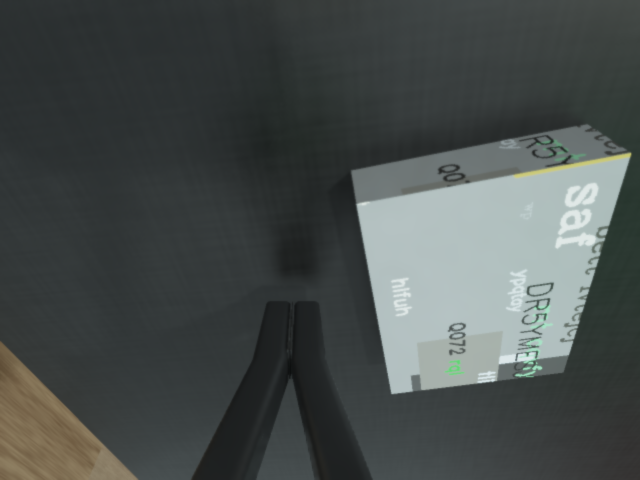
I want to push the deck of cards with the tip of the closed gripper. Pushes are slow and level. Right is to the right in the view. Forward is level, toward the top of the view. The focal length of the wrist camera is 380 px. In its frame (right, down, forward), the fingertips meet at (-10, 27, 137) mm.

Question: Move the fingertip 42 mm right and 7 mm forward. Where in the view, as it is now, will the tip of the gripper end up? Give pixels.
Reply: (412, 300)

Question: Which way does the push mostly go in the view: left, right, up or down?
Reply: right

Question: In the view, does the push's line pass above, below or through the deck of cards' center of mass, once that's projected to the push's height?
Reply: Through it

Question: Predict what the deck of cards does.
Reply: It slides along with almost no turn.

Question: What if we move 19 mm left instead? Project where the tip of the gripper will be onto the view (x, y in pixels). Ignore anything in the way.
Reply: (241, 316)

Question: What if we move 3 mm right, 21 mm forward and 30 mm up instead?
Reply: (297, 348)

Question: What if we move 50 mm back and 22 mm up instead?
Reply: (296, 442)
